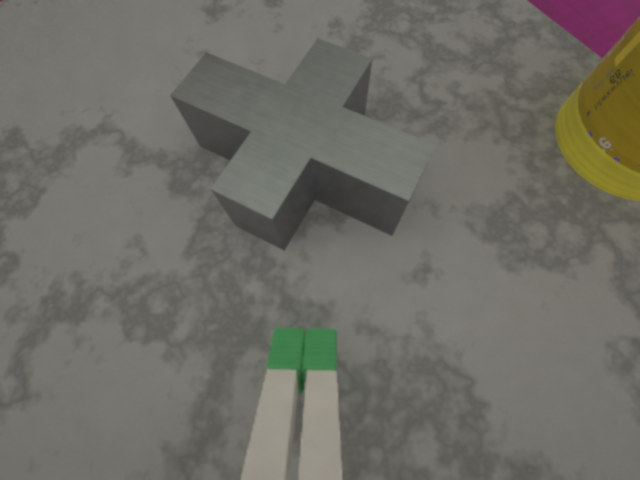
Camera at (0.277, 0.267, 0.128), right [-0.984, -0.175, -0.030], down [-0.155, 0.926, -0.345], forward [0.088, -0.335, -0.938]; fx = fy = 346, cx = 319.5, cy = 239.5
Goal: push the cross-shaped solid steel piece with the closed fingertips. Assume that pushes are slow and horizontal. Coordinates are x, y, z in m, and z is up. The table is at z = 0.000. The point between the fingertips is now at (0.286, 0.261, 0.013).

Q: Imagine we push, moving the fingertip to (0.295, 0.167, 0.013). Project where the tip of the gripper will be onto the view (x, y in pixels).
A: (328, 106)

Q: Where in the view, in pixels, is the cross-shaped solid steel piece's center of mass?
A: (300, 145)

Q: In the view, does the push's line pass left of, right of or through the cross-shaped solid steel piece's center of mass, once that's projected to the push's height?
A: Right of it

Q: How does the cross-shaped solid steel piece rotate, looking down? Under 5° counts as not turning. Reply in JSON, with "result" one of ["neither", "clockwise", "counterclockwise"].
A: {"result": "counterclockwise"}

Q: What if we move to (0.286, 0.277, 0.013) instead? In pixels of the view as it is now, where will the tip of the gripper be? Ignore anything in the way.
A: (295, 396)

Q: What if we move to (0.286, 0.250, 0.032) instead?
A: (308, 298)
